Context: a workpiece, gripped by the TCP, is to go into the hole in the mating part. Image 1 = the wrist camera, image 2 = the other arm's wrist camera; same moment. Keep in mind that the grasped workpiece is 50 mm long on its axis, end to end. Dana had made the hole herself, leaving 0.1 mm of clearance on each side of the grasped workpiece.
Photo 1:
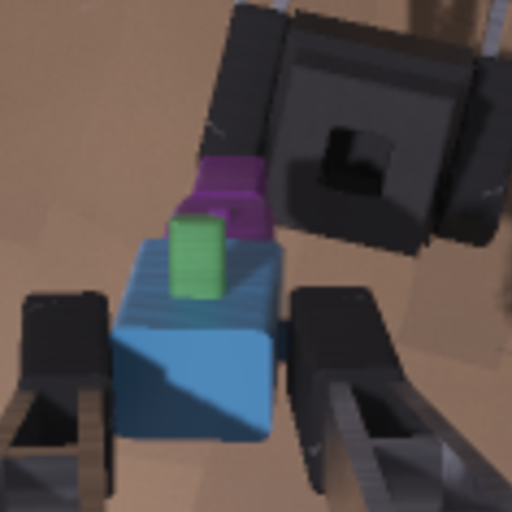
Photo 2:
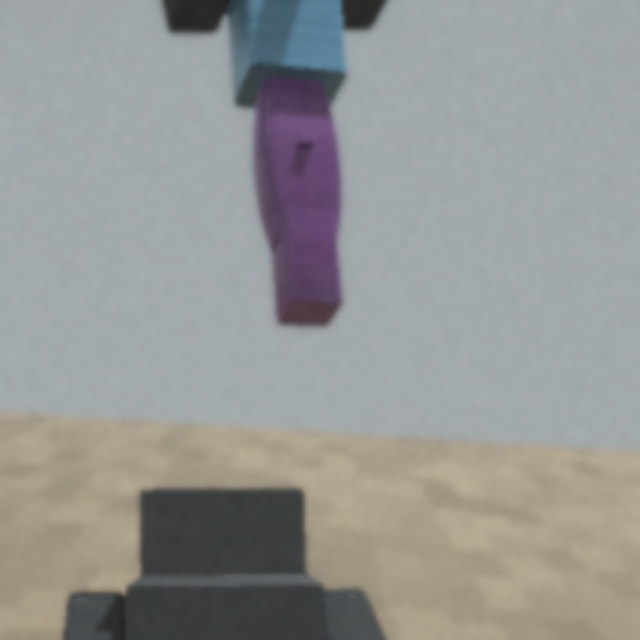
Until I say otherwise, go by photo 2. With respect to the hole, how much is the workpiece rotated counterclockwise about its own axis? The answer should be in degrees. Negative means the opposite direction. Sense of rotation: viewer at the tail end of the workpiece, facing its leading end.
12
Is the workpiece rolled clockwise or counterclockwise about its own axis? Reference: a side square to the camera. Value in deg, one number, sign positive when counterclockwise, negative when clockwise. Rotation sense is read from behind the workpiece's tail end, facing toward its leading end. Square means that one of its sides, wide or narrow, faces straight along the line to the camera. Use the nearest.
20
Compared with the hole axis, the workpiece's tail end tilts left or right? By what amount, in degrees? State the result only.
2° left
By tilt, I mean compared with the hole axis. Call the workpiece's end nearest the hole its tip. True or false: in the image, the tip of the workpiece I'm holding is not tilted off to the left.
True
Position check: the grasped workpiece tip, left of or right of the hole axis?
Right
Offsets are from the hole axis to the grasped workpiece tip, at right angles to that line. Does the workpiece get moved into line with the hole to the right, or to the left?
left
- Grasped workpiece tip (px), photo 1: x=233, y=188
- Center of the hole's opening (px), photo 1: x=355, y=163
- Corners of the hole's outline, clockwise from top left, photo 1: x=331, y=125, x=394, y=139, x=379, y=200, x=317, y=186
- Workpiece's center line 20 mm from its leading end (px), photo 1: x=218, y=256
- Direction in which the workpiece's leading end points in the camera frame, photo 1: [0.09, -0.37, 0.92]
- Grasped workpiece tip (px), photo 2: x=309, y=314
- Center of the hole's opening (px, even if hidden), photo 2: x=217, y=511
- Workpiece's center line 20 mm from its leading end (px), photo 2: x=295, y=155
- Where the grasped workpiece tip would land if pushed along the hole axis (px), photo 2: x=317, y=508
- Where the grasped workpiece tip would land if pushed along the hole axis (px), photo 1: x=254, y=134
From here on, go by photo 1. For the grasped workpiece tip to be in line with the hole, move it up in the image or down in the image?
Down
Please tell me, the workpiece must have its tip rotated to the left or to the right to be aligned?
To the right.
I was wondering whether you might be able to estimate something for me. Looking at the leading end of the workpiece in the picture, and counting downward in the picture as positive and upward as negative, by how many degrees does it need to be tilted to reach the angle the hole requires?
+2°
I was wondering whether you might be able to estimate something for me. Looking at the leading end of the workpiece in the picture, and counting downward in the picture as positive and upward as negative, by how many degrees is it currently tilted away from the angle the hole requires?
-2°
